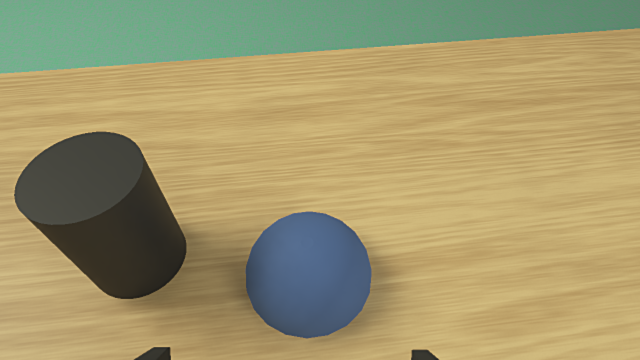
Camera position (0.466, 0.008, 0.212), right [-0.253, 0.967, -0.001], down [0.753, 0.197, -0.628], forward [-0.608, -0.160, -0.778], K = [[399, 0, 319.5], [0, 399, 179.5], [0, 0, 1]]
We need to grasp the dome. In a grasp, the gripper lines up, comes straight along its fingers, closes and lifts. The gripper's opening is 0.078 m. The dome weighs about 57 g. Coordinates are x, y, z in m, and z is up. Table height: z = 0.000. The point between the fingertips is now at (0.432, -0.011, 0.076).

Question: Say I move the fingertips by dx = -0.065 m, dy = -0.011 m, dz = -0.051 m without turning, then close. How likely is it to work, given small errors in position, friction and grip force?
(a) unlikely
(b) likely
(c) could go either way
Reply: a

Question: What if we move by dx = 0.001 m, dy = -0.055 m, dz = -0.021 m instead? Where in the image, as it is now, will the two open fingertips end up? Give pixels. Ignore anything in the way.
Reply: (54, 335) and (256, 337)
